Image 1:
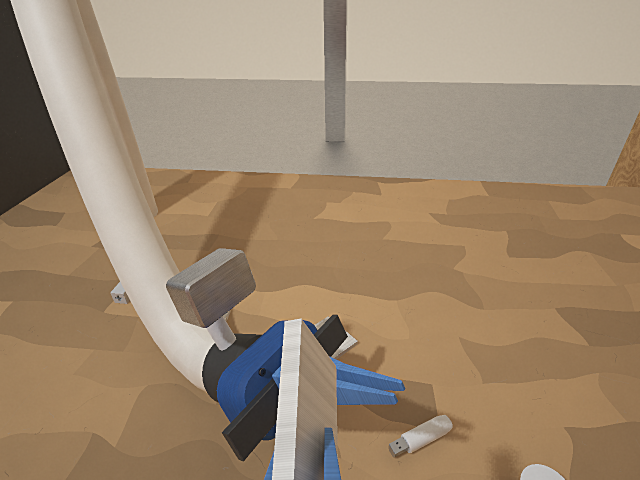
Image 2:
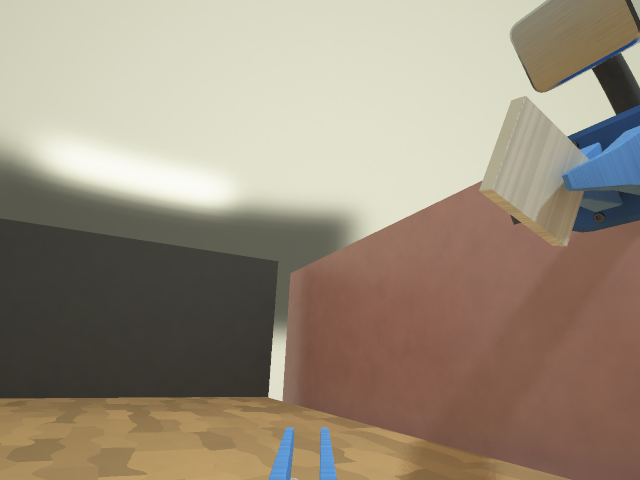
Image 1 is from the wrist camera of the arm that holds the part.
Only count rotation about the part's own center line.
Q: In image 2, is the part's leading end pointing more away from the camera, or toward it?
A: Toward
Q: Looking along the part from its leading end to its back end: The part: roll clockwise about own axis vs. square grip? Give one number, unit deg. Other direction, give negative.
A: 18.1
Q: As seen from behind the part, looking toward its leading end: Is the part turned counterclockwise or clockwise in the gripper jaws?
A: Counterclockwise
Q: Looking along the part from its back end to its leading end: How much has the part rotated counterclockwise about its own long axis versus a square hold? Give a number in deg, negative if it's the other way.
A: 18.1
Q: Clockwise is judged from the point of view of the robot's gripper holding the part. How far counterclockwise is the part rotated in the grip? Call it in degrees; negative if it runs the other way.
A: 18.1
